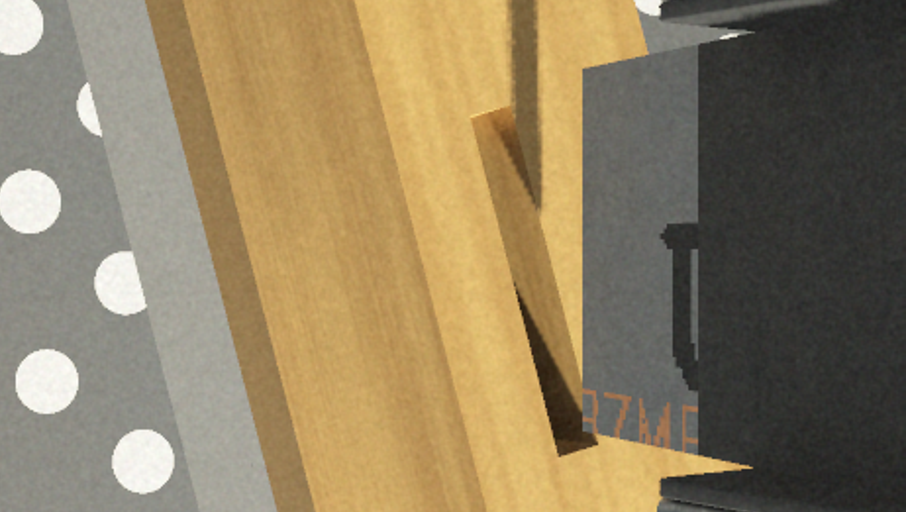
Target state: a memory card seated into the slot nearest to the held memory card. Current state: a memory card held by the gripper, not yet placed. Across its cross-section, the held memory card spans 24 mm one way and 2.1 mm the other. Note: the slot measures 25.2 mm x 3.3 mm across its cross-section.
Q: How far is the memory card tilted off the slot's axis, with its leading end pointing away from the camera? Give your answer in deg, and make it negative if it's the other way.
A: -1

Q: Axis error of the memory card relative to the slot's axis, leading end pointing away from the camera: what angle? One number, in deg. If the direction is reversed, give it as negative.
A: -1

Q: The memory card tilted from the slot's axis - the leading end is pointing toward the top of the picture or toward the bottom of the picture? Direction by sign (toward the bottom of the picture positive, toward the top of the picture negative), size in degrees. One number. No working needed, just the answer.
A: -3

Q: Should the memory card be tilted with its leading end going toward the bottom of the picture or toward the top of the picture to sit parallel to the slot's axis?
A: down

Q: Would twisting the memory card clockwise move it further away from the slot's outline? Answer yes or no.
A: Yes

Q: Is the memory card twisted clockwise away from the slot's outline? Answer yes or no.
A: Yes

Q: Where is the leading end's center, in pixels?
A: [594, 249]

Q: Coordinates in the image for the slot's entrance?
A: [534, 280]

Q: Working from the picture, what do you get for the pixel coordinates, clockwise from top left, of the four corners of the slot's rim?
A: [469, 115], [510, 105], [598, 444], [558, 457]

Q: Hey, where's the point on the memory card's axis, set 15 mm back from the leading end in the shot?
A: [740, 249]

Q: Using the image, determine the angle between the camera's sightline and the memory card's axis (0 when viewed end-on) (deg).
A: 32

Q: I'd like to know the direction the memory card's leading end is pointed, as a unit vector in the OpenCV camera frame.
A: [-0.23, 0.00, 0.97]

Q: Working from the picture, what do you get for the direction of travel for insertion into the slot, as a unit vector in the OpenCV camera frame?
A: [-0.21, 0.05, 0.98]

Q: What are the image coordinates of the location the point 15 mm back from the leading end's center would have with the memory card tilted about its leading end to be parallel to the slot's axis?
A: [734, 235]

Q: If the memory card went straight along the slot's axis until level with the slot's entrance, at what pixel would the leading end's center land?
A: [536, 255]
